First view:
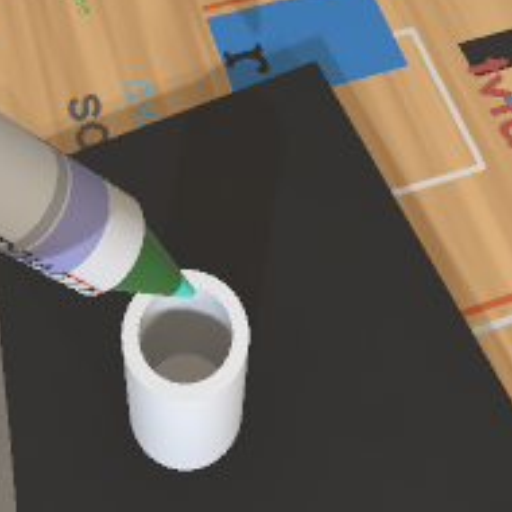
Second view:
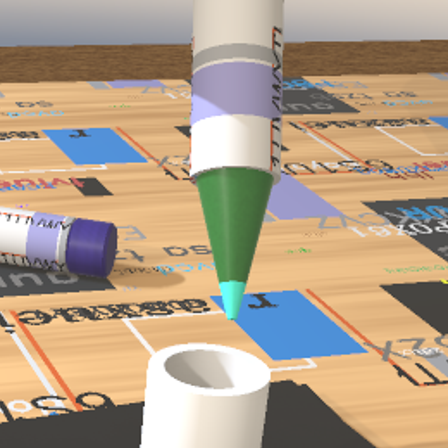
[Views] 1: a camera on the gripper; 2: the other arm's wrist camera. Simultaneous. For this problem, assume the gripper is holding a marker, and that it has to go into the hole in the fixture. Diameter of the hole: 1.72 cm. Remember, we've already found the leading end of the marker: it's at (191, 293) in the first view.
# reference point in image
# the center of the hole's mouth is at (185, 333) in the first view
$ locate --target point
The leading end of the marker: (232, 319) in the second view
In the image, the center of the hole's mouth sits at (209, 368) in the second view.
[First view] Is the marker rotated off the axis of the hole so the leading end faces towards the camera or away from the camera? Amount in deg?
away, 1°
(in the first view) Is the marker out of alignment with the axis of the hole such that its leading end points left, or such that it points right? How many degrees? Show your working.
Leading end at (191, 293)
30 mm back along its center line: (87, 232)
If it were straight, that would be at (191, 216)
The difference has a component of 104.7 px left
At about 6.24 px/mm, that's 104.7 / 6.24 = 16.8 mm
Its rear end leans asin(16.8 / 30) = 34° that way, so its leading end points right
Answer: right, 34°
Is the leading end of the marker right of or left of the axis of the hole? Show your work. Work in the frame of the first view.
Leading end at (191, 293), hole at (185, 333)
Gap along the axis ≈ 10.6 mm
Pushed straight in, it lands at (191, 316)
Its miss has a component of 5.7 px right
Scale that way ≈ 5.48 px/mm
Offset = 5.7 / 5.48 = 1.0 mm
Answer: right
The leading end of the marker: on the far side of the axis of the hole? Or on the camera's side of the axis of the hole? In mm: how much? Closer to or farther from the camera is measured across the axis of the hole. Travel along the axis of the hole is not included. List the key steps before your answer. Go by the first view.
The first view: leading end at (191, 293), hole at (185, 333)
The second view: leading end at (232, 319), hole at (209, 368)
Let g be the gap along the axis, d the offset away from the first view's camera, and s the offset to the right in the first view
s ≈ 1.0 mm
In the first view it looks 6.4 mm out along the axis: 0.35 g + 0.94 d - 0.01 s = 6.4
In the second view it looks 9.4 mm out along the axis: 0.91 g + 0.06 d - 0.41 s = 9.4
Solving: g = 10.6 mm, d = 2.9 mm
Answer: far side, 2.9 mm
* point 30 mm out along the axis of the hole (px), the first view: (185, 263)
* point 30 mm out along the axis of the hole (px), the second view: (227, 214)
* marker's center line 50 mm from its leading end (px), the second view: (237, 52)
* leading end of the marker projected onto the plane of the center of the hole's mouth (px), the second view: (225, 371)
